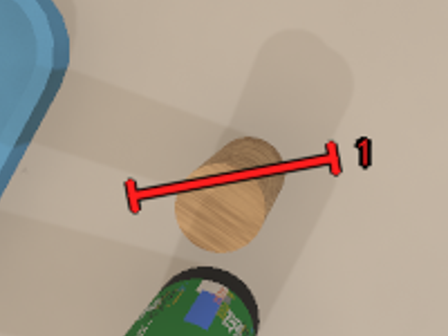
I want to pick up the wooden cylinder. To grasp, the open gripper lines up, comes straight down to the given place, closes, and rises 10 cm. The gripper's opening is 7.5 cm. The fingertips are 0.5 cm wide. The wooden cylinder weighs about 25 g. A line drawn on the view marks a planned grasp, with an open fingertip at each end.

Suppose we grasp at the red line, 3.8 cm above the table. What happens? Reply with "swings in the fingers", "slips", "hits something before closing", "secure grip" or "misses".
secure grip
